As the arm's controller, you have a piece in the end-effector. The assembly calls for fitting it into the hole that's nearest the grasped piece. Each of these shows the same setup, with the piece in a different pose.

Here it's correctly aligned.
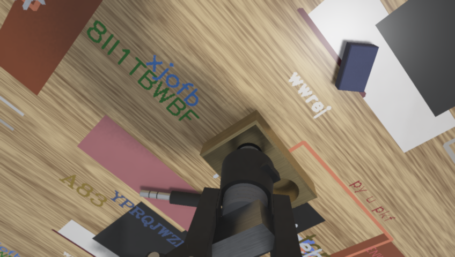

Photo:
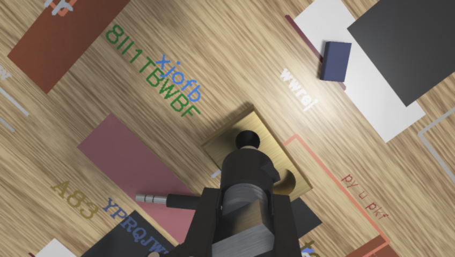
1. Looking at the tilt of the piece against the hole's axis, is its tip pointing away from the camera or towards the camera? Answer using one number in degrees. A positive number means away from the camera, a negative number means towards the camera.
-14
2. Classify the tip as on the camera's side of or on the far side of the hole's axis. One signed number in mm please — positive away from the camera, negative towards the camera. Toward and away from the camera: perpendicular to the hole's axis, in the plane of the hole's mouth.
4.7
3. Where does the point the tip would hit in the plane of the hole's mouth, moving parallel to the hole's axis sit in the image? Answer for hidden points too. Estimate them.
(248, 147)
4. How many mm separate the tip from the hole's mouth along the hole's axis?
Hard to tell from this far: about 12 to 33 mm. A closer look would help.

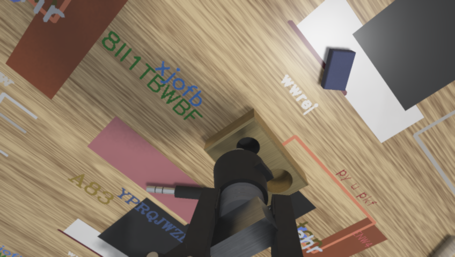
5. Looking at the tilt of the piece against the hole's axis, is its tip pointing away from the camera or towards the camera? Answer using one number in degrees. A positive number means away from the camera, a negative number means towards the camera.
2
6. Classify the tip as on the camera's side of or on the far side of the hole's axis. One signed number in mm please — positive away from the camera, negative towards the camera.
-6.1
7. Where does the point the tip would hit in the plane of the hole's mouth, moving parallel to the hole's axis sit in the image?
(239, 140)
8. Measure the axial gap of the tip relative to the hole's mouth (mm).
25.0 mm

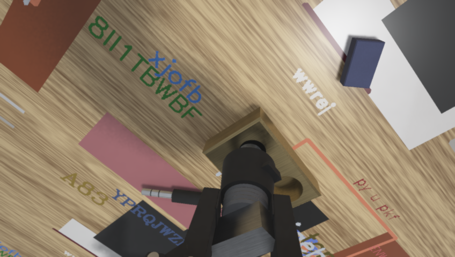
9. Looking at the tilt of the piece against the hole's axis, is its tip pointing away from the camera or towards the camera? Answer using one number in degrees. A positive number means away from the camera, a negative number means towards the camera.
-3
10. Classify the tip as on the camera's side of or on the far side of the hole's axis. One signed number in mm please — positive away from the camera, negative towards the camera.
0.8
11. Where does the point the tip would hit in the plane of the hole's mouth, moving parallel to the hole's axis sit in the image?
(250, 152)
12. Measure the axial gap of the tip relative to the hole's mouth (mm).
1.0 mm
